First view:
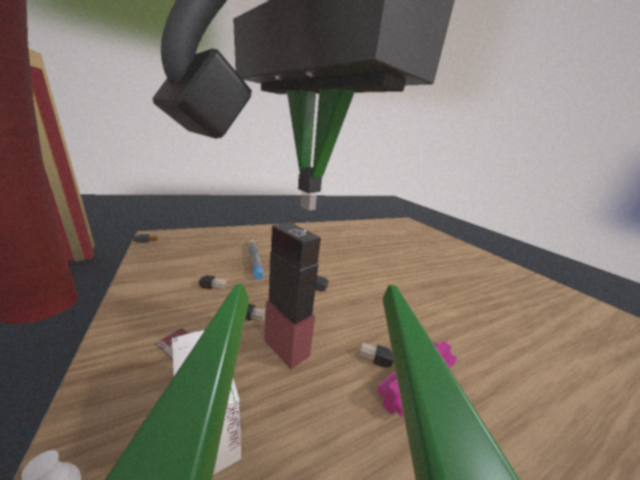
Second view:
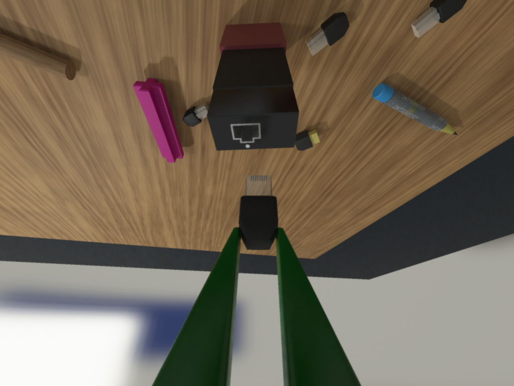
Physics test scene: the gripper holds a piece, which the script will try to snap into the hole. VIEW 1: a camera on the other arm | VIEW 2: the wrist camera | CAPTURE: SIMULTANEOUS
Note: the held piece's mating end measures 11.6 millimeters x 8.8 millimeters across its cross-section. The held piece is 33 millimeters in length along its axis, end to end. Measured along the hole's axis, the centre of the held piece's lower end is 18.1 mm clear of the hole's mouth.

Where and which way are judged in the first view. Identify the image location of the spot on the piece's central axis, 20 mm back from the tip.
[309, 184]
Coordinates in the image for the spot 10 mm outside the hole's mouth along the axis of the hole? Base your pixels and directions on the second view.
[245, 145]
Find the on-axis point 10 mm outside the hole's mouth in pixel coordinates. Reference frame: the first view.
[298, 221]
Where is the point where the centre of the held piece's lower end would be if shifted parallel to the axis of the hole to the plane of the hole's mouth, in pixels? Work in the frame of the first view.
[306, 227]
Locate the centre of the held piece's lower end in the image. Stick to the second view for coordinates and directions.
[258, 179]
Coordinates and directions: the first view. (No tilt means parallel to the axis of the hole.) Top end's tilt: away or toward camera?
toward
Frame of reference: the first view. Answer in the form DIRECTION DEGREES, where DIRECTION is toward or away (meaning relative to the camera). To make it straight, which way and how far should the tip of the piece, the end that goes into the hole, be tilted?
toward 3
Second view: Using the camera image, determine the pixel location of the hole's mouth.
[246, 131]
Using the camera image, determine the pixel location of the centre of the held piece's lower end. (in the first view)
[307, 208]
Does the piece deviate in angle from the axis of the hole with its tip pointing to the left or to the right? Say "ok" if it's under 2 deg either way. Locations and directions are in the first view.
ok
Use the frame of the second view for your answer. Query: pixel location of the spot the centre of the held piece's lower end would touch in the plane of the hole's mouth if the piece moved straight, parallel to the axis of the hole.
[258, 153]
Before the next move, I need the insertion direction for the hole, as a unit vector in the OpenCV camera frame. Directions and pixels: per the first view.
[-0.11, 0.92, 0.39]
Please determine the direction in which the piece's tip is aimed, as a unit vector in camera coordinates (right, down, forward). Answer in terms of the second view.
[0.00, -0.78, 0.63]
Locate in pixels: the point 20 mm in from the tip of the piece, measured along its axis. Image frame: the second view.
[258, 215]
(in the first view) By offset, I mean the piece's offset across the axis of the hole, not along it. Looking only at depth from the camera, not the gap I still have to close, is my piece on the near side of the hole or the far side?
It's on the far side.
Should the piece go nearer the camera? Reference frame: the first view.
Yes
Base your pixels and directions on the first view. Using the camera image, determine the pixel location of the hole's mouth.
[297, 232]
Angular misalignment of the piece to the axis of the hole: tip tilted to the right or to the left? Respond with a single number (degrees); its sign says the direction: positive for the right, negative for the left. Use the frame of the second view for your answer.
1
